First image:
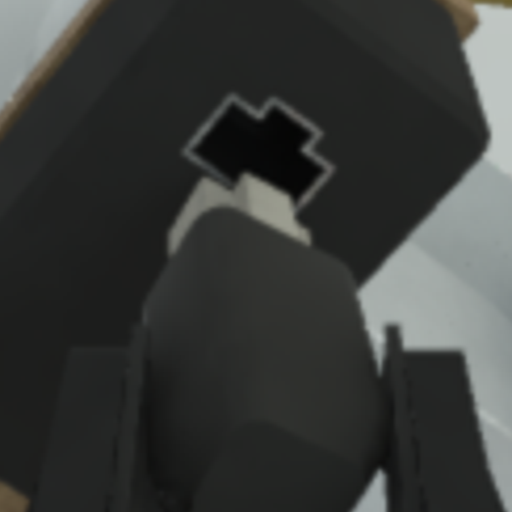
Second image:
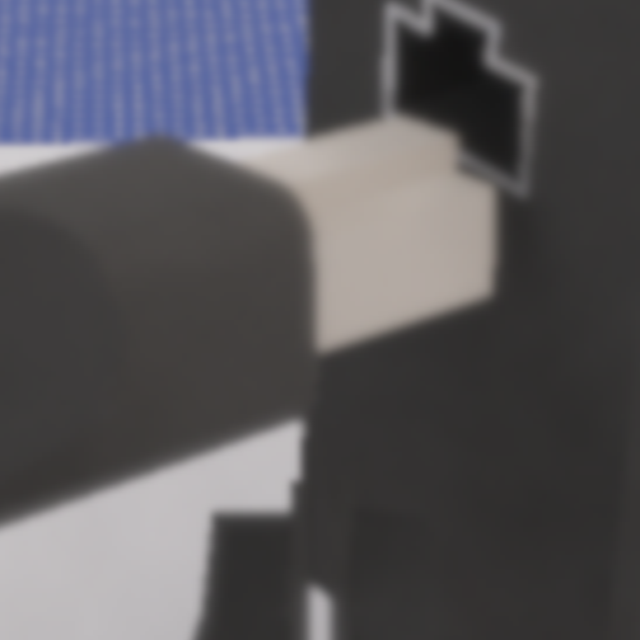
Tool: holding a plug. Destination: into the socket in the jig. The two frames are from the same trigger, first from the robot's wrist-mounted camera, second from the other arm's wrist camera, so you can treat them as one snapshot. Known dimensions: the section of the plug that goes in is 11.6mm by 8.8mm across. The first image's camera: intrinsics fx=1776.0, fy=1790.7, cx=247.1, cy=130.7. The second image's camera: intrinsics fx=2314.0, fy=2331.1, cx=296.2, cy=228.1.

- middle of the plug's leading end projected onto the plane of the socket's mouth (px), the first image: [238, 213]
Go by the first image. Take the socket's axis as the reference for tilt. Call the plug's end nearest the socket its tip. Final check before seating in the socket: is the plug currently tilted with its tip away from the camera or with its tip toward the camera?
It is tilted with its tip 4° away from the camera.
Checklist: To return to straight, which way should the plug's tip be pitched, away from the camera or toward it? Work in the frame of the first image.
The tip should be pitched 4° toward the camera.
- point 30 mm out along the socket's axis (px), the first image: [263, 316]
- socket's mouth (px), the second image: [456, 98]
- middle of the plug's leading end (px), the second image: [428, 213]
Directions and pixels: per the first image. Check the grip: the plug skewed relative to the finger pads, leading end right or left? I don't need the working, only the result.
left
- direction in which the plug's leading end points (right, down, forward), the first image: [-0.07, -0.34, 0.94]
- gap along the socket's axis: 4 mm
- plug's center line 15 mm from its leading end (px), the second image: [232, 273]
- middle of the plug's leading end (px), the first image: [238, 230]
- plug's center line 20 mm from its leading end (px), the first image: [252, 322]
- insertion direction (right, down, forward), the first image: [-0.01, -0.41, 0.91]
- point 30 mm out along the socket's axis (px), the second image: [41, 257]
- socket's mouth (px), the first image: [258, 160]
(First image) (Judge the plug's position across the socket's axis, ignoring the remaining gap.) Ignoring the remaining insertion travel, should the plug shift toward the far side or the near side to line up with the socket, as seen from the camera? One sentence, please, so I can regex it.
It should shift toward the near side.
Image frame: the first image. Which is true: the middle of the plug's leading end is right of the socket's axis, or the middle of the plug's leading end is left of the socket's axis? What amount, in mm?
left, 2 mm
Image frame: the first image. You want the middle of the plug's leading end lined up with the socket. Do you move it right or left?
right
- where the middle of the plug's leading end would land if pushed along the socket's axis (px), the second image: [474, 194]
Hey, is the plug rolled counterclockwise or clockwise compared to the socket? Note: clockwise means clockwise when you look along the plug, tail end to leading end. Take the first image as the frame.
counterclockwise
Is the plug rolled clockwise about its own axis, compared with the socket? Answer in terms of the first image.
no
